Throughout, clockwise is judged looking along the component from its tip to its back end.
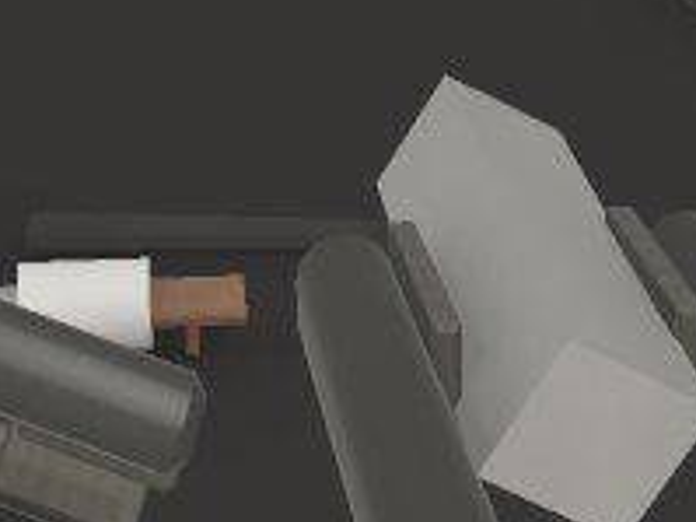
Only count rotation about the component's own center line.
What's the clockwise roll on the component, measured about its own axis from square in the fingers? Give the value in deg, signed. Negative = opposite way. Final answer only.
-31

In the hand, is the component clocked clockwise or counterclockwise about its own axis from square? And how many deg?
counterclockwise, 31 deg

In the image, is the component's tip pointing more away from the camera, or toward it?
away
